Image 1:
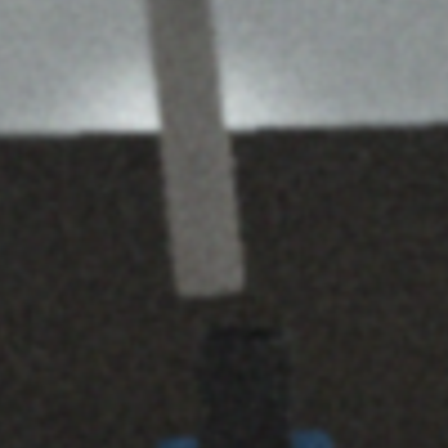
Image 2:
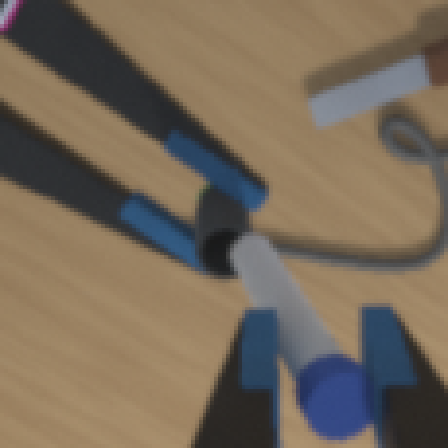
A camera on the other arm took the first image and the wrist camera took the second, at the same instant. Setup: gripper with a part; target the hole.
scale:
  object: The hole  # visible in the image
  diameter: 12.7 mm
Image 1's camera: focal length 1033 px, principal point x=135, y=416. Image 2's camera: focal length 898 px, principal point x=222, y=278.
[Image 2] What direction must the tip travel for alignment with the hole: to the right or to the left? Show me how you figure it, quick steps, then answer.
Tip at x=250, y=252, hole at x=225, y=252
Gap along the axis ≈ 6.1 mm
Pushed straight in, it lands at x=249, y=244
Its miss has a component of 24.7 px to the right
Scale that way ≈ 3.94 px/mm
Offset = 24.7 / 3.94 = 6.3 mm
So: left
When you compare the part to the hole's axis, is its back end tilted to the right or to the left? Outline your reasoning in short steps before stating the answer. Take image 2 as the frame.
Tip at x=250, y=252
50 mm back along its center line: x=301, y=338
If it were straight, that would be at x=263, y=342
The difference has a component of 38.6 px to the right
At about 5.1 px/mm, that's 38.6 / 5.1 = 7.6 mm
Its back end leans asin(7.6 / 50) = 9° that way, so its tip points to the left
So: right
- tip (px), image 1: x=210, y=292
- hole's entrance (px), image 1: x=244, y=334
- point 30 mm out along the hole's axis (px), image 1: x=243, y=139
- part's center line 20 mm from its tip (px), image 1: x=196, y=166
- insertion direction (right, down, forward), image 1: [0.03, 0.96, 0.29]
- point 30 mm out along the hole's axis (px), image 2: x=228, y=299
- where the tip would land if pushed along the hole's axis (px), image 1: x=211, y=329
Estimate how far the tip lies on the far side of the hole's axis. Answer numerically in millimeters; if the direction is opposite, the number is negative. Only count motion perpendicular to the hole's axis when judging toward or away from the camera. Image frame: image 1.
3.6
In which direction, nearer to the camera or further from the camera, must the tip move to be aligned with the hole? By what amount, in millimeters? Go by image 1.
3.6 mm nearer
